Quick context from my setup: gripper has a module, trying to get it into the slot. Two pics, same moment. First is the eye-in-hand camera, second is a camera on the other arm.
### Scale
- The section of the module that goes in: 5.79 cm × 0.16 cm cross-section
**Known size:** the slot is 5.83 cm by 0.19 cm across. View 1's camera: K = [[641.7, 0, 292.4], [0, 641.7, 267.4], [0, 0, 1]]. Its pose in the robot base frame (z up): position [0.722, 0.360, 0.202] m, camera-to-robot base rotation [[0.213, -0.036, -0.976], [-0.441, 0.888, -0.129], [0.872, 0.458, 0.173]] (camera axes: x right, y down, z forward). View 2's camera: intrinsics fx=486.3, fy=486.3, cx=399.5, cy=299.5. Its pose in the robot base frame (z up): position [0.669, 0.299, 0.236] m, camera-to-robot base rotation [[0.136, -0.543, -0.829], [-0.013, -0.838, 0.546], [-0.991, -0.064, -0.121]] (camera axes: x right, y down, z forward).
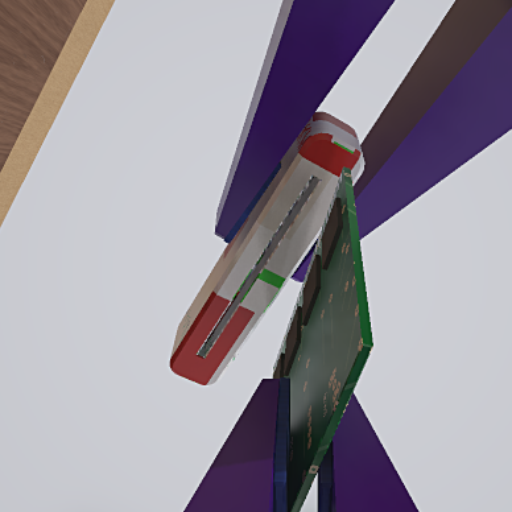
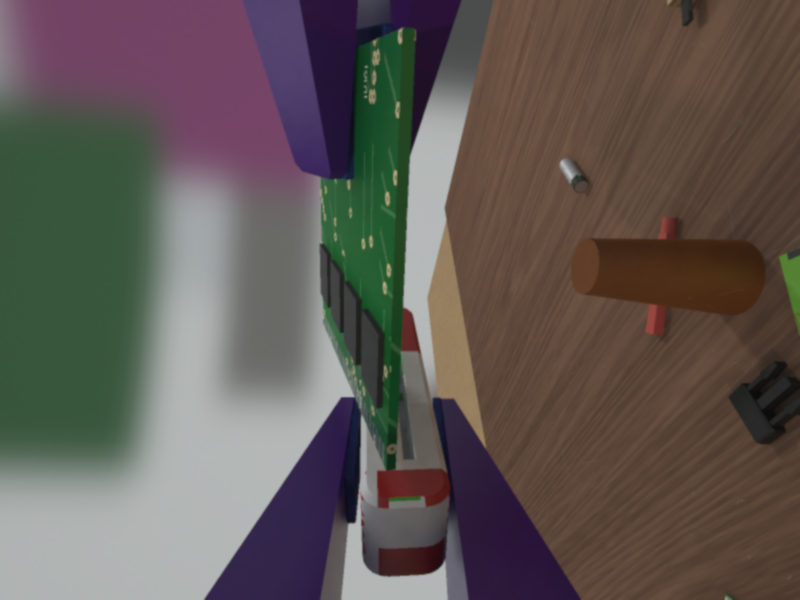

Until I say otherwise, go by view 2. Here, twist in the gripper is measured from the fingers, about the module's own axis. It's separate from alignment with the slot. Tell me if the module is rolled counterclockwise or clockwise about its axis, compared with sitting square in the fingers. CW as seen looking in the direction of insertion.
clockwise
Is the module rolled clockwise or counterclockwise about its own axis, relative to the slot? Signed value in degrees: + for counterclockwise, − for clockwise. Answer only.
14
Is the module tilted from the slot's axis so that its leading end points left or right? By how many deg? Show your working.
Leading end at [350, 379]
30 mm back along its center line: [350, 240]
If it were straight, that would be at [345, 241]
The difference has a component of 5.4 px right
At about 5.35 px/mm, that's 5.4 / 5.35 = 1.0 mm
Its tail end leans asin(1.0 / 30) = 2° that way, so its leading end points left
So: 2 degrees left
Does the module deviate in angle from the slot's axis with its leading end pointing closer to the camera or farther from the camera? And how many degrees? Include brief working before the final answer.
If it were straight, the module would be seen about 59° from end-on
It's seen about 59° from end-on
Its tail end leans 59 - 59 = 0°
So: 0 degrees
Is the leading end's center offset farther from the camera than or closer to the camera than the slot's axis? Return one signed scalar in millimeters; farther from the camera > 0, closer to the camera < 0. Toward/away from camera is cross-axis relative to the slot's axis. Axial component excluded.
-7.8
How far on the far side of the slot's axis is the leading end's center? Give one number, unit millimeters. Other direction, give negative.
-7.8
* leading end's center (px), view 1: [308, 277]
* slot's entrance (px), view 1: [253, 274]
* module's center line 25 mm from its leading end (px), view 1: [307, 341]
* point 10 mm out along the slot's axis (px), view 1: [251, 298]
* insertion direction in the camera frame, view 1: [-0.01, -0.52, 0.85]
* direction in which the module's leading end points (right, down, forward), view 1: [0.03, -0.52, 0.86]
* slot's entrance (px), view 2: [398, 371]
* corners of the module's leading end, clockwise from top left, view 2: [323, 325], [329, 325], [394, 466], [384, 468]
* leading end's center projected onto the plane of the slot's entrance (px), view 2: [351, 391]
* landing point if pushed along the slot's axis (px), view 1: [307, 270]
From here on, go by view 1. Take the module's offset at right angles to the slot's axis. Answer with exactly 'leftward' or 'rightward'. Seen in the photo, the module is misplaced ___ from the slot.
rightward
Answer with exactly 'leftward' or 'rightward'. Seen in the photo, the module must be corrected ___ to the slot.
leftward
